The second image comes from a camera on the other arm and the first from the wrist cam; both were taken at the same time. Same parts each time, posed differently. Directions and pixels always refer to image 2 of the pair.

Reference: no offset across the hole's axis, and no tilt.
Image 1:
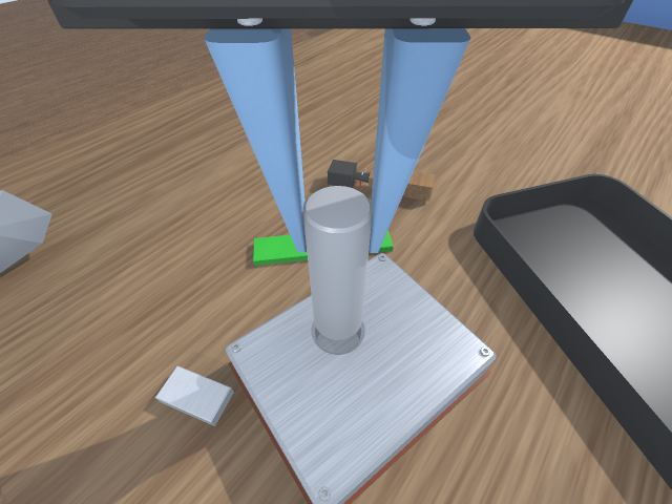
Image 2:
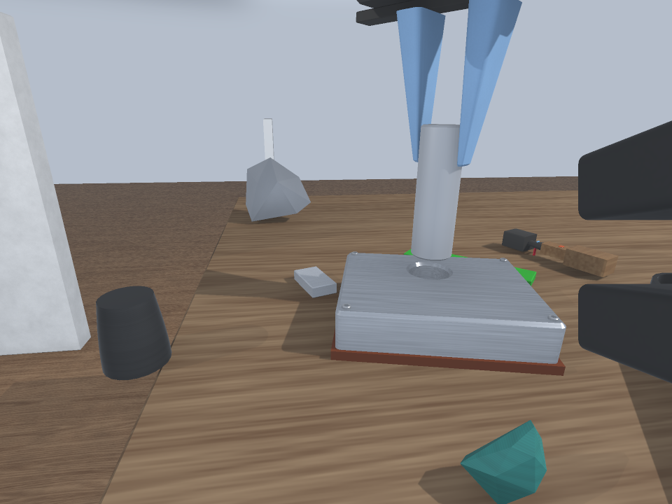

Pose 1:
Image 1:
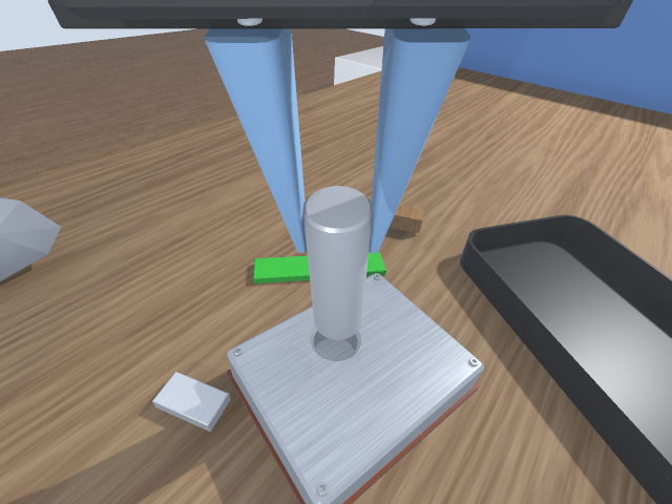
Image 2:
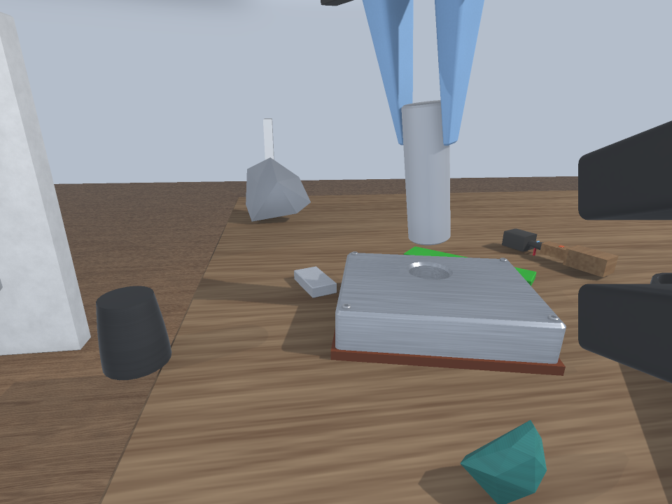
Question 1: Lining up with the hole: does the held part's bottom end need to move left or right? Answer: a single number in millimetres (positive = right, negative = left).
2.0

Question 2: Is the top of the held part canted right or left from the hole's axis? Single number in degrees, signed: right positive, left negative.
-6.5
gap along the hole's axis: 23.2 mm

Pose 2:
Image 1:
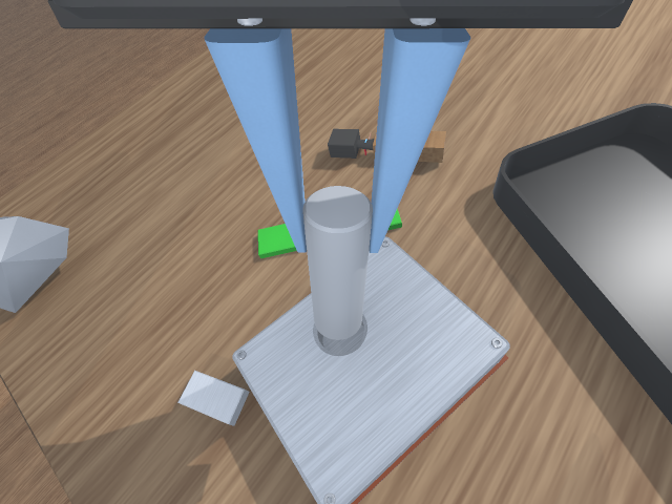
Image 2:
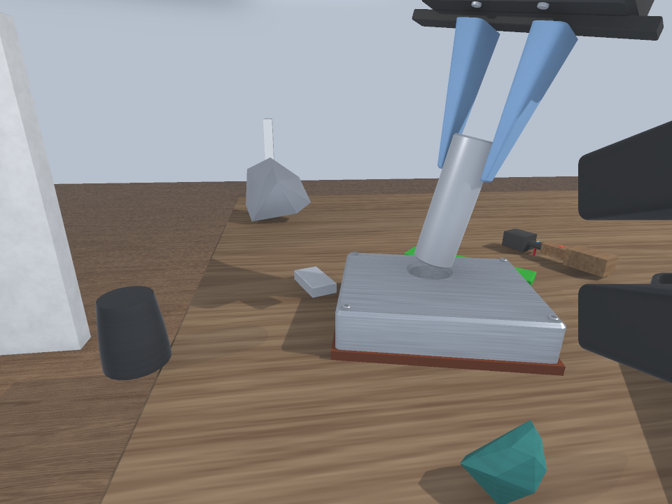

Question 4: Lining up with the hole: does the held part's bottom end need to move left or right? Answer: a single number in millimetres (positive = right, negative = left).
-1.4

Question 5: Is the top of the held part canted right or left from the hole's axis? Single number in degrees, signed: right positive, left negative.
12.6
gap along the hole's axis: 5.8 mm

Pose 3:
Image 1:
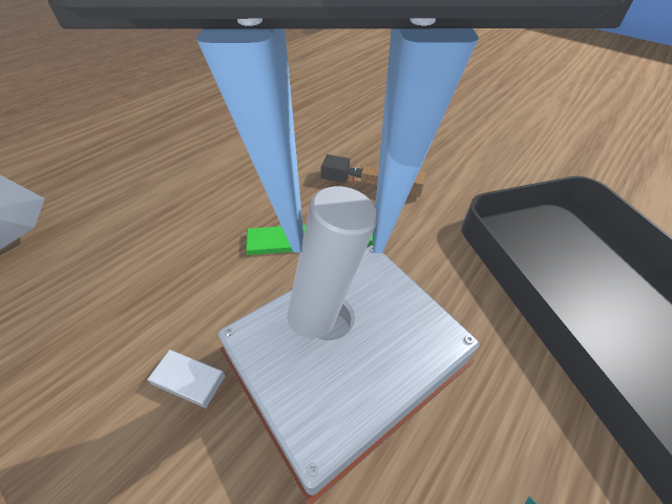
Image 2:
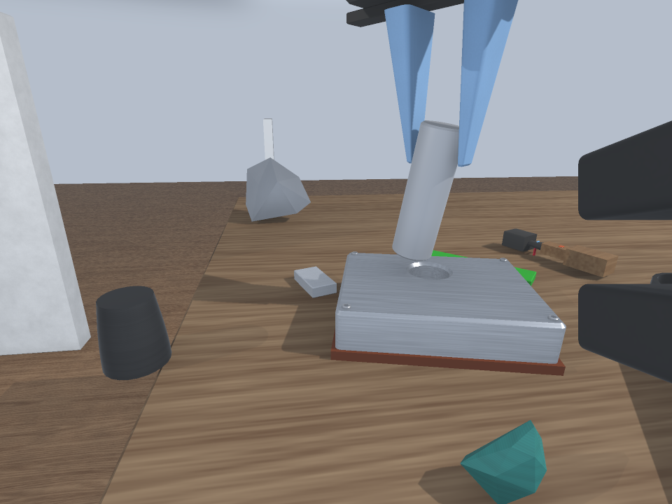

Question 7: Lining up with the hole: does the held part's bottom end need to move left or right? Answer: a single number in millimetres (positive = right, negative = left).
12.3

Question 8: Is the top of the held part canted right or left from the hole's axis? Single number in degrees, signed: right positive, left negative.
9.0
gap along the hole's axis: 12.5 mm
